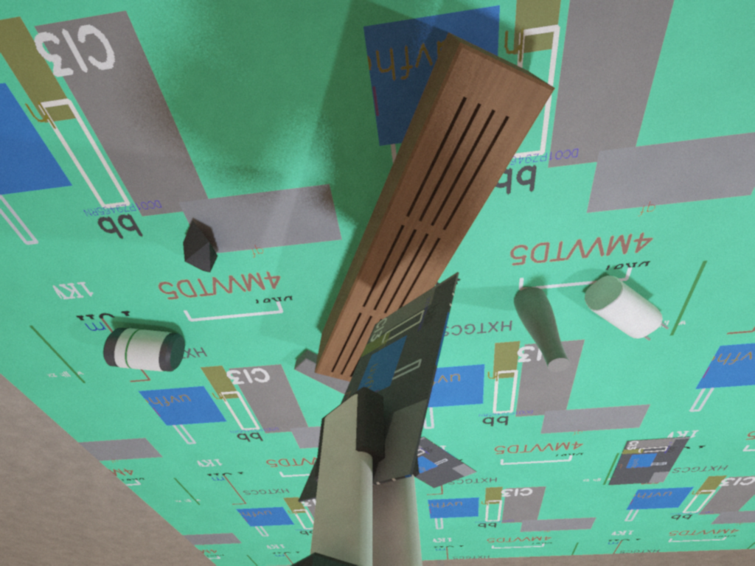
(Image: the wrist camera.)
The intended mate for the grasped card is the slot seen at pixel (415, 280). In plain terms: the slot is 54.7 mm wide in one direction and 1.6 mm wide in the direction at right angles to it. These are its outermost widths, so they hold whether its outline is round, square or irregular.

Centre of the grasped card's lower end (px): (413, 300)
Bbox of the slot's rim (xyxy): [394, 238, 440, 315]
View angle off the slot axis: 38 deg
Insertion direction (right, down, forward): [0.01, -0.61, 0.79]
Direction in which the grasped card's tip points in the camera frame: [0.28, -0.60, 0.75]
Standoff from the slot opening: 26 mm
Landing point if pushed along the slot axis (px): (410, 267)
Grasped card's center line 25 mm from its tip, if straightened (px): (416, 341)
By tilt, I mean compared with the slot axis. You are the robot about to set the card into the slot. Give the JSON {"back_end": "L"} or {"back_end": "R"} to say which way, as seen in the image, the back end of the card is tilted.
{"back_end": "L"}
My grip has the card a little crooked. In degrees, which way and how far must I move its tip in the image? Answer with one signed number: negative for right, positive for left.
16°
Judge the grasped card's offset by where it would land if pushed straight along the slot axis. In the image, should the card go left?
No
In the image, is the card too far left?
Yes
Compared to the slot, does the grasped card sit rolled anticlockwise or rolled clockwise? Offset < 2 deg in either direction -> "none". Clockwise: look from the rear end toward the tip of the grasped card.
Clockwise
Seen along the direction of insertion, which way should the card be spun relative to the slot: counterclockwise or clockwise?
It should be spun counterclockwise.
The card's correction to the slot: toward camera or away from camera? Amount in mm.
Away from camera, 8 mm.
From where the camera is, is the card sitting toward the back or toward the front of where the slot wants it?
front
